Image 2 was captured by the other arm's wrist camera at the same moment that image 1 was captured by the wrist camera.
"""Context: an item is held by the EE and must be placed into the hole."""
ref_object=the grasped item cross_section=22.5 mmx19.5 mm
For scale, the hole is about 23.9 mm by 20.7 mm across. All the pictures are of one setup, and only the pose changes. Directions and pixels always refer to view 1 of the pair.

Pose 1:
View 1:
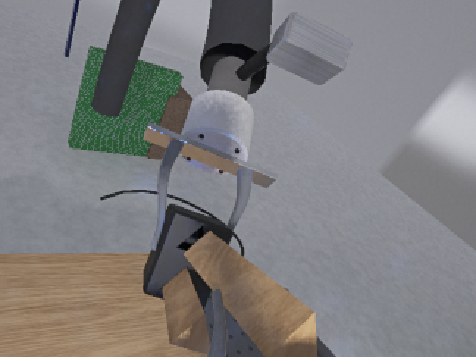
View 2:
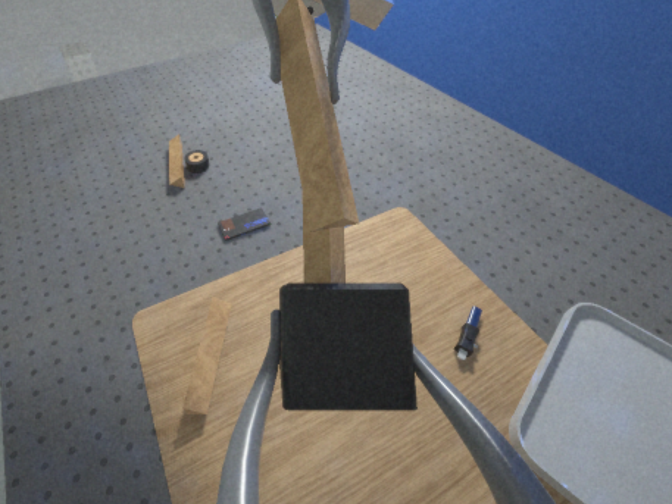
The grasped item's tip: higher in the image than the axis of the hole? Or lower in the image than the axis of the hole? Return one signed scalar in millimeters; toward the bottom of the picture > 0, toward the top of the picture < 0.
-2.3

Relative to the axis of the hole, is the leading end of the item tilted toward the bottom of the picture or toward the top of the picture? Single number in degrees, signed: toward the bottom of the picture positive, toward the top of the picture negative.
-4

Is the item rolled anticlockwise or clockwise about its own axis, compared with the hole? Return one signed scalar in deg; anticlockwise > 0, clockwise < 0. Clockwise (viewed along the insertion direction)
+1
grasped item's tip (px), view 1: [202, 249]

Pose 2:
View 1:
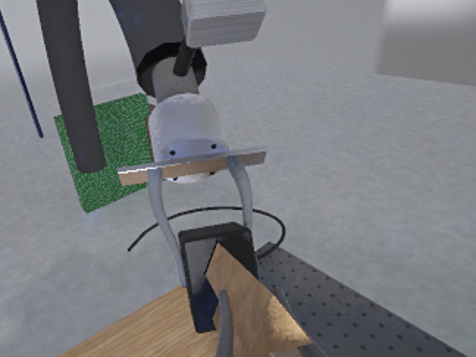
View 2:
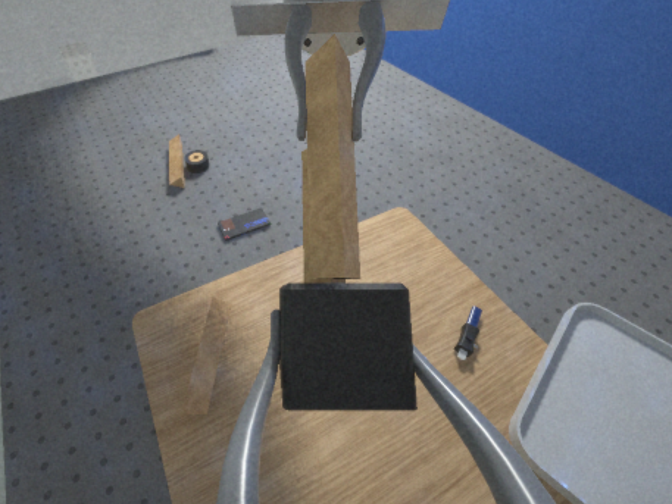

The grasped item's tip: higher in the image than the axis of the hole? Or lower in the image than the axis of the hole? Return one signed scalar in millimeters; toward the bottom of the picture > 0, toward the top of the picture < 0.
+0.3

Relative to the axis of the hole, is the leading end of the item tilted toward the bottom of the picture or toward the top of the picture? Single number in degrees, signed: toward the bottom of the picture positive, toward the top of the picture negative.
0

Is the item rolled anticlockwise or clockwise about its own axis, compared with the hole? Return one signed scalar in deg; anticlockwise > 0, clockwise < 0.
0
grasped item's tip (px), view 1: [220, 261]
